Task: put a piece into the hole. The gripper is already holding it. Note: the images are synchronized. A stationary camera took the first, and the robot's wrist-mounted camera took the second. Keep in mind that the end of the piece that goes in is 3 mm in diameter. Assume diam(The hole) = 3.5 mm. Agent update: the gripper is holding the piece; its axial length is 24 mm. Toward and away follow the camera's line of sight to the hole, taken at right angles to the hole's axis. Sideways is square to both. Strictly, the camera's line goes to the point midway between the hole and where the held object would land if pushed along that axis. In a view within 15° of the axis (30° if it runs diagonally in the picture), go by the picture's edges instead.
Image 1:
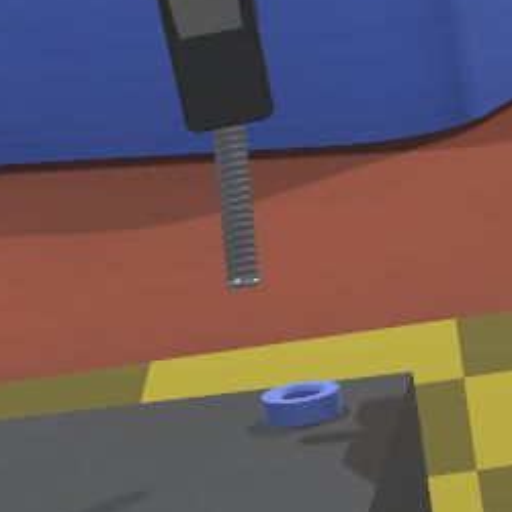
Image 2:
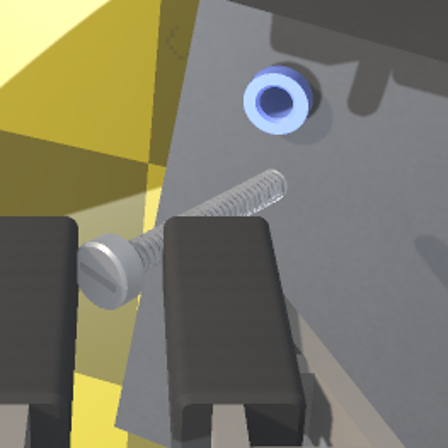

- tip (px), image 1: [243, 286]
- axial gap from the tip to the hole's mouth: 10.4 mm
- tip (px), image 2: [275, 183]
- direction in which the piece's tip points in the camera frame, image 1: [0.11, 0.98, -0.19]

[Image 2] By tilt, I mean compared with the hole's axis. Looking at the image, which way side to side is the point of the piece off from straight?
Right

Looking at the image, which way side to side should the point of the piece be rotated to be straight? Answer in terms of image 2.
Left
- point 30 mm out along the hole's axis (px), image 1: [248, 45]
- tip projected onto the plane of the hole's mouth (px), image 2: [299, 138]
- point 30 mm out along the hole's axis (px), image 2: [184, 249]
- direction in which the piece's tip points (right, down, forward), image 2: [0.66, -0.27, 0.70]
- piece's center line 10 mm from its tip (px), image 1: [232, 168]
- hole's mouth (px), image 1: [300, 391]
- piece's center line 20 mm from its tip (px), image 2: [135, 257]

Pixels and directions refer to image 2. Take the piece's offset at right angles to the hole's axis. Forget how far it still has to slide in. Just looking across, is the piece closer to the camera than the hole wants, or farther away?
farther away
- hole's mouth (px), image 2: [275, 104]
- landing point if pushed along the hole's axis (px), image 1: [261, 406]
